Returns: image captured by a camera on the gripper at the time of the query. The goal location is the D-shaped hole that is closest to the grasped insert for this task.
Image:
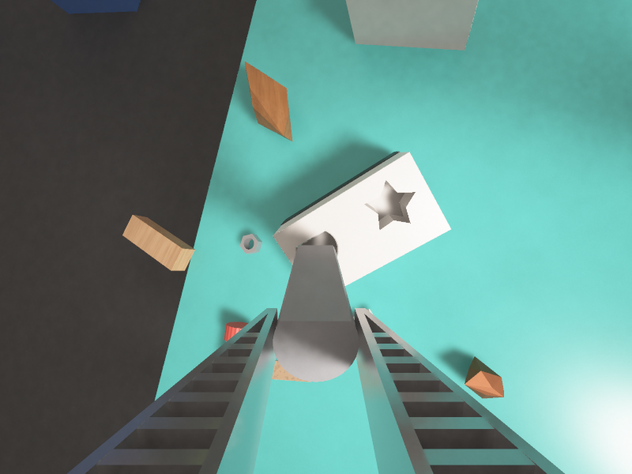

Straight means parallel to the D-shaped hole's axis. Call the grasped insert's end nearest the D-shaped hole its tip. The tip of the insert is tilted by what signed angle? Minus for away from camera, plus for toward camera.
-5°
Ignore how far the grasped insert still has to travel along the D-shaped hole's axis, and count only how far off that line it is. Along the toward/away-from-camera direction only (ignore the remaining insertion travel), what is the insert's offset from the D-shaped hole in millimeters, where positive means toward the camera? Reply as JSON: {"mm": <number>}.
{"mm": -4.8}
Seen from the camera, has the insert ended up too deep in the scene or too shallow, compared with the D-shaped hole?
Too deep
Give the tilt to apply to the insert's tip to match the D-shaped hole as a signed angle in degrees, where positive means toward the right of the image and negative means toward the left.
+4°
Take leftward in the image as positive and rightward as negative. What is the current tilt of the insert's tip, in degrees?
4°
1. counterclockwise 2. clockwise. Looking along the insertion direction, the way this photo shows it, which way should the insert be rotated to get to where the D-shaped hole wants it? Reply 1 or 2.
1
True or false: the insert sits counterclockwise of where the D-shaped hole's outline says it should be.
False.
